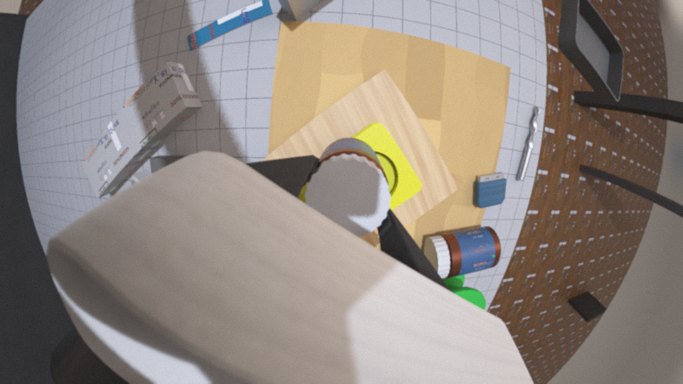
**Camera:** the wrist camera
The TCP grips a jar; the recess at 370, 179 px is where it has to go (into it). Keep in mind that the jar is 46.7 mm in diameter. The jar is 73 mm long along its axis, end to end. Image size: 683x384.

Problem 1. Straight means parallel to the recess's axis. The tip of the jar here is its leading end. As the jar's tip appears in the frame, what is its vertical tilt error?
Tip tilted up
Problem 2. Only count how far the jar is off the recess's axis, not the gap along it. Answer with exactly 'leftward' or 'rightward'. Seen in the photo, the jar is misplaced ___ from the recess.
leftward
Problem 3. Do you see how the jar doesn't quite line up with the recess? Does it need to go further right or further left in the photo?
It needs to go further right.
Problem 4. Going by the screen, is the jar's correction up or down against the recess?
The correction is down on the screen.
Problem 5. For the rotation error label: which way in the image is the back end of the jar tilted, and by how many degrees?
Left, 4°
